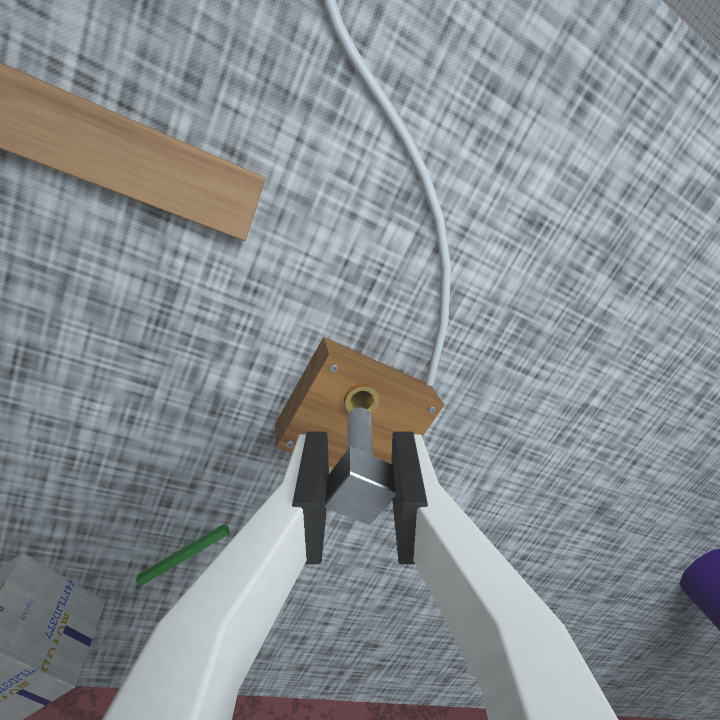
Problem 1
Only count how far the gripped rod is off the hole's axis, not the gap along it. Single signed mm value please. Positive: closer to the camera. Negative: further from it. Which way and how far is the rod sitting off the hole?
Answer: 23.6

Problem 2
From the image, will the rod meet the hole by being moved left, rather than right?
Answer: No

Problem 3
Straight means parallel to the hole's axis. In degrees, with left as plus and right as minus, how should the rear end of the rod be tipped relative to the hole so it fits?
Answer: -12°

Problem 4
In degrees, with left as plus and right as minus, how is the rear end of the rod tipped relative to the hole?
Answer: +12°
